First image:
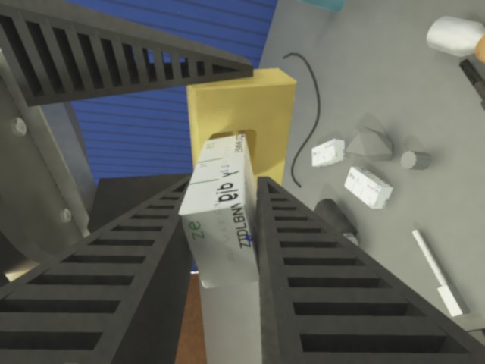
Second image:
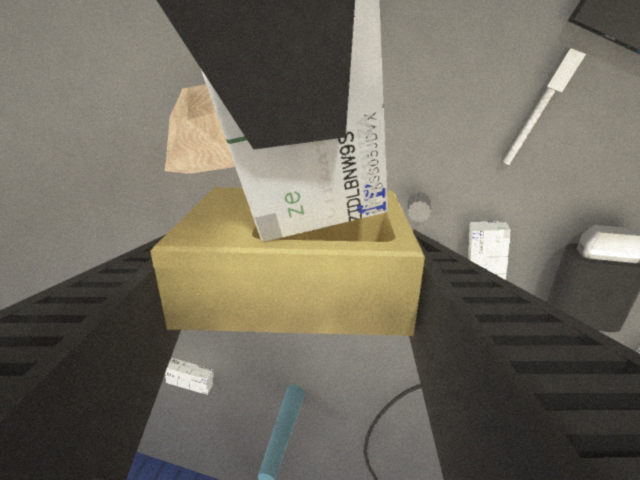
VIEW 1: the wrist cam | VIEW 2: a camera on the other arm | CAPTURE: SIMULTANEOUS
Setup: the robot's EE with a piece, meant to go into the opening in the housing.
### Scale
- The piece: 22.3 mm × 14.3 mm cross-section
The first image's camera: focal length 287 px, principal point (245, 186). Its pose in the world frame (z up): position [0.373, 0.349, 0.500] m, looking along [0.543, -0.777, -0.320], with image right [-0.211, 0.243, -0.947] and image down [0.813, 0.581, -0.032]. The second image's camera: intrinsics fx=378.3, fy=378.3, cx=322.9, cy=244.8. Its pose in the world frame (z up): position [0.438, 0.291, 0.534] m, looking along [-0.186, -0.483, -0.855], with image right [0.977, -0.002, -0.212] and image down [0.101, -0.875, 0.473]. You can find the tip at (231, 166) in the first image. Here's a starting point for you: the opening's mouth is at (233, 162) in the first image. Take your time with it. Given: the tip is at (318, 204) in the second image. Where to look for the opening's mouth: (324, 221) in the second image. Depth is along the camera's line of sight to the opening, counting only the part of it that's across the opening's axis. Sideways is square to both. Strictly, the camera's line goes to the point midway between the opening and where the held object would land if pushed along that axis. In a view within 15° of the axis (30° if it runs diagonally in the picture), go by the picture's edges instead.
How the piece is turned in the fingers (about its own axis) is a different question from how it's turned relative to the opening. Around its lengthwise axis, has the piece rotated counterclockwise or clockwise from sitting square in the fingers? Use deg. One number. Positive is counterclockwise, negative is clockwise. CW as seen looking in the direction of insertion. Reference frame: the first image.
11
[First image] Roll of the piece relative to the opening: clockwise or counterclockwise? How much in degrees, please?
Counterclockwise, 11 deg
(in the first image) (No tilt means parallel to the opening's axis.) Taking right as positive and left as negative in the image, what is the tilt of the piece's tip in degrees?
13°
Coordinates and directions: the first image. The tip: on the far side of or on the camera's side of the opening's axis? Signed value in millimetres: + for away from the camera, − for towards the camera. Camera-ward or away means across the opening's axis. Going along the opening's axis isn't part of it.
-1.7
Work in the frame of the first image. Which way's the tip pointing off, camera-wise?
Away from the camera.
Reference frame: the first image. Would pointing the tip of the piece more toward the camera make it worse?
No
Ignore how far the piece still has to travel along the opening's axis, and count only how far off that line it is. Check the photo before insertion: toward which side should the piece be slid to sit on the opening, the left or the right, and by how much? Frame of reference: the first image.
The right, 1.3 mm
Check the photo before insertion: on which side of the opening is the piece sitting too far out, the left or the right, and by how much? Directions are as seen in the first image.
The left, 1.3 mm
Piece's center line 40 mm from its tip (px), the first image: (223, 237)
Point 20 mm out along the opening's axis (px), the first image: (250, 194)
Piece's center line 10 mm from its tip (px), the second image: (309, 156)
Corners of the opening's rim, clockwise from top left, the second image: (265, 205), (385, 207), (397, 242), (249, 239)
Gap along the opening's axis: 4.1 mm
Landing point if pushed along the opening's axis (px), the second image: (318, 225)
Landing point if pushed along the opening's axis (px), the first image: (228, 160)
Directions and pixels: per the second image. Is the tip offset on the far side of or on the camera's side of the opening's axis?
Camera's side
